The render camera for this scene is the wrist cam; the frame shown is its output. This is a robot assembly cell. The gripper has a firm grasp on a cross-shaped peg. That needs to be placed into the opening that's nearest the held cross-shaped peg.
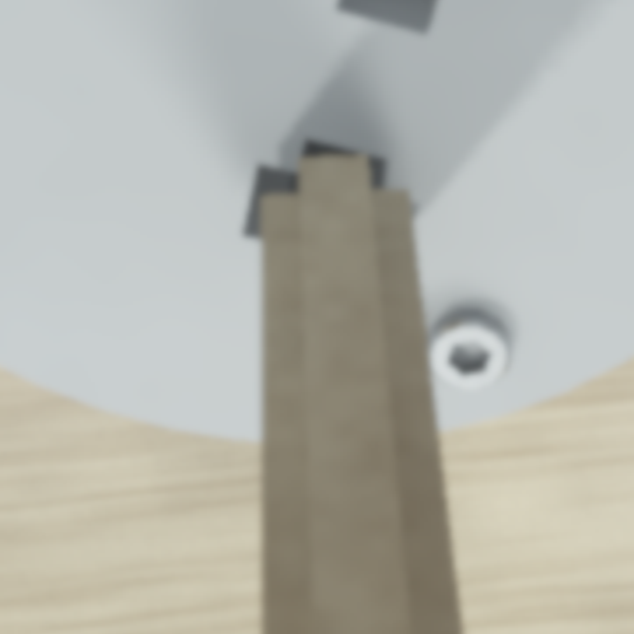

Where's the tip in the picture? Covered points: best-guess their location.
[336, 221]
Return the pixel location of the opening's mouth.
[329, 220]
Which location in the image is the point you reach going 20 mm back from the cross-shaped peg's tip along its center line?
[347, 389]
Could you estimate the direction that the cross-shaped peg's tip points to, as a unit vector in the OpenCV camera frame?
[-0.09, -0.68, 0.73]
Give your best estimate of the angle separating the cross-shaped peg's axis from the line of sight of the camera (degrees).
33
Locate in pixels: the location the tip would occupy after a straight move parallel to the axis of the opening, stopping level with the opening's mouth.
[339, 202]
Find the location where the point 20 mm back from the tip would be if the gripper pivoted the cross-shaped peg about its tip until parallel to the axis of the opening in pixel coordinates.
[316, 382]
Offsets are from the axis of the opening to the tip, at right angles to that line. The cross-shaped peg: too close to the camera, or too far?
Too close
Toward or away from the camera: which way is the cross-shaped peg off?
Toward the camera
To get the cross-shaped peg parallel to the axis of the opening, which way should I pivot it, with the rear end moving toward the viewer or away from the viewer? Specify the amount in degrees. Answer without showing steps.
1° toward
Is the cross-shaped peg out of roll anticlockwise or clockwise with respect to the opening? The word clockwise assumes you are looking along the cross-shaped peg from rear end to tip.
Anticlockwise
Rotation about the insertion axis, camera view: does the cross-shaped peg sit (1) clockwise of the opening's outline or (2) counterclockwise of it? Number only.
2
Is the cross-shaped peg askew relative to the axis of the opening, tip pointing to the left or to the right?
Left
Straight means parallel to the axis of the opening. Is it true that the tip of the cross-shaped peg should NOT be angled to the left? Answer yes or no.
yes
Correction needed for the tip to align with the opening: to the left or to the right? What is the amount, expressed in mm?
0.5 mm left
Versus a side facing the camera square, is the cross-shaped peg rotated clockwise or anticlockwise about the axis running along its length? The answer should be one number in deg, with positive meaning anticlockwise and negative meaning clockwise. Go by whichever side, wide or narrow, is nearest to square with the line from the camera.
0
